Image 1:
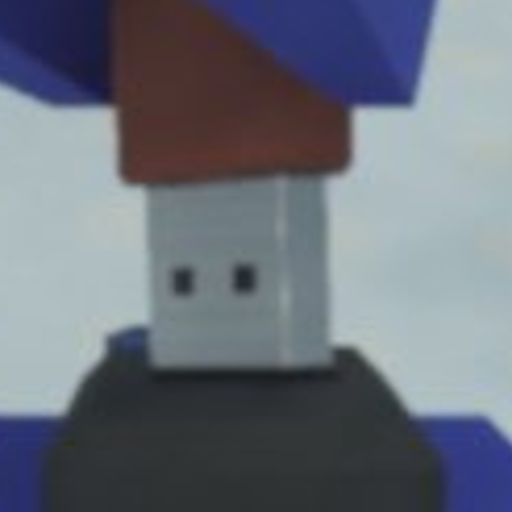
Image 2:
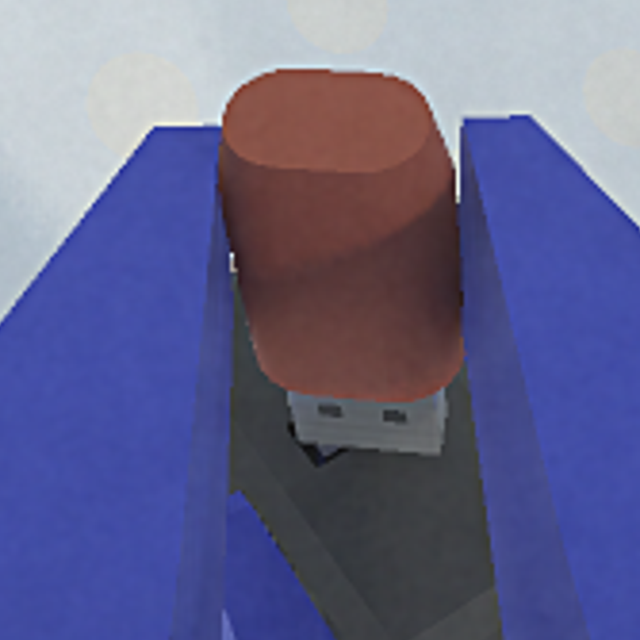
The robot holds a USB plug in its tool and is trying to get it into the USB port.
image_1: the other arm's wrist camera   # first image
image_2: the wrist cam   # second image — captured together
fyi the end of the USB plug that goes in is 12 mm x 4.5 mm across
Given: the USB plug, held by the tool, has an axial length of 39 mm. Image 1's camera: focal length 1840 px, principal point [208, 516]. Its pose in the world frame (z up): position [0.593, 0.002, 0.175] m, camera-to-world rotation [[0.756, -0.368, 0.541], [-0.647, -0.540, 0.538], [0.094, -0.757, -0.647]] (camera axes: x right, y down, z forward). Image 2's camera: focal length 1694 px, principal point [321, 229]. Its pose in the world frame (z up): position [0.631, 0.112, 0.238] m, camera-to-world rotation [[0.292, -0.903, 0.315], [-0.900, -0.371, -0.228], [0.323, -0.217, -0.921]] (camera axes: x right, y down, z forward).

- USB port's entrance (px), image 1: [245, 375]
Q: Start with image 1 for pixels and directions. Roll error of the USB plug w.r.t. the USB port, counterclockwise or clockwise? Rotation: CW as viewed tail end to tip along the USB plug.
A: clockwise
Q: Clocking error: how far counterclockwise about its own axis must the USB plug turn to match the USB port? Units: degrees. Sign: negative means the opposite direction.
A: 43
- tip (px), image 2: [372, 426]
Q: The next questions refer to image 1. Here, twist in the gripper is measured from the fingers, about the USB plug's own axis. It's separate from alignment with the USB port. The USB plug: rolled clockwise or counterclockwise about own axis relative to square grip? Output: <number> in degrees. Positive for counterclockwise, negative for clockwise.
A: -11
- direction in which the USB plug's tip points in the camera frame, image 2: [0.10, 0.61, 0.78]
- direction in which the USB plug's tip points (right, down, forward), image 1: [0.04, 0.99, 0.12]
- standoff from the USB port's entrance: 0.7 mm
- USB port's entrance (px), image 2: [361, 410]
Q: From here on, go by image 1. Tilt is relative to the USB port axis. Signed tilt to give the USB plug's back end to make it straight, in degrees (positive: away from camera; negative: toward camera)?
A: -5°
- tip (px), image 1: [240, 368]
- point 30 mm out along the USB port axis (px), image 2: [361, 203]
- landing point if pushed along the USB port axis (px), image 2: [372, 430]
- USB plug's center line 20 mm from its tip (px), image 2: [351, 286]
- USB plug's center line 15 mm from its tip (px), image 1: [231, 132]
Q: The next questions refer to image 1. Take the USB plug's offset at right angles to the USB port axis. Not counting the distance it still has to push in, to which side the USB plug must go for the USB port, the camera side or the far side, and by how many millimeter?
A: To the far side, 2.1 mm.
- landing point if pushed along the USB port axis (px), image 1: [239, 380]
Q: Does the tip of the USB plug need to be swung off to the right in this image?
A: No.
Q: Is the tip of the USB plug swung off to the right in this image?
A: Yes.
